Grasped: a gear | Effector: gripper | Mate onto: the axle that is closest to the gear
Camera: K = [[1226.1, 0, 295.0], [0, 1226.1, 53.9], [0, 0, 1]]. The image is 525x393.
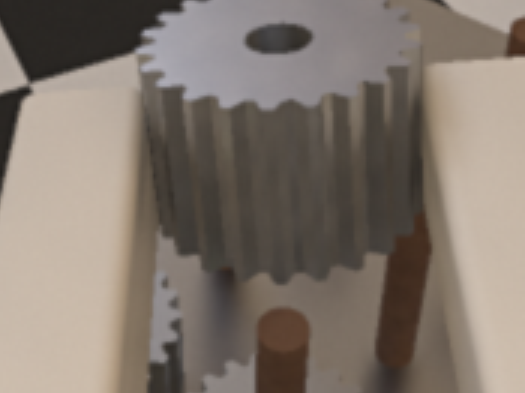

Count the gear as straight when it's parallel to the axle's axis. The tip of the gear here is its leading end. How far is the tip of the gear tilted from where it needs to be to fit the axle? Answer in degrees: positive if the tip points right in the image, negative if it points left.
+6°
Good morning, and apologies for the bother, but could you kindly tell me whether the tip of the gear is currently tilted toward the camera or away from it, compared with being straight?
Toward
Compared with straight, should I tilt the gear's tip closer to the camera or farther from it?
Farther from the camera.
